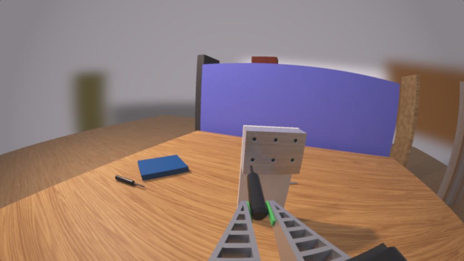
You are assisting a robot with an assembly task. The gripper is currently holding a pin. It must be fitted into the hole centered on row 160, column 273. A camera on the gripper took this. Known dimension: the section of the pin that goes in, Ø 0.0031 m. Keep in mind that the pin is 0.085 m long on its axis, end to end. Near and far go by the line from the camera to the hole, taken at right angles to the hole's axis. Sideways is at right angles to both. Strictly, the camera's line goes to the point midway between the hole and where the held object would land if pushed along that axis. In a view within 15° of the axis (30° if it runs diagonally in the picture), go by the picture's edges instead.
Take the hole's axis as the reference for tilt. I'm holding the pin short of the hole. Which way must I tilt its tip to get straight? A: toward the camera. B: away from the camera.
A
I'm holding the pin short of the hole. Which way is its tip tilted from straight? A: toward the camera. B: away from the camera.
B
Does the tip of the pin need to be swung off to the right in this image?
No.
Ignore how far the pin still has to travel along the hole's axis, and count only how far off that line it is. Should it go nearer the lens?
No
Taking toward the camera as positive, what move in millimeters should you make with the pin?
-15.2 mm
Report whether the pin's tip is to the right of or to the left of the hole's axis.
left
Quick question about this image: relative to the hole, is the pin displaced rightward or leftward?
It's displaced leftward.
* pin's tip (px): (250,165)
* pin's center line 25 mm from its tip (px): (252,174)
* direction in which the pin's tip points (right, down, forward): [0.05, -0.15, 0.99]
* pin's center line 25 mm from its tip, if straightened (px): (254,176)
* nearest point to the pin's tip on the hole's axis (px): (277,165)
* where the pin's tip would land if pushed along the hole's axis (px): (248,159)
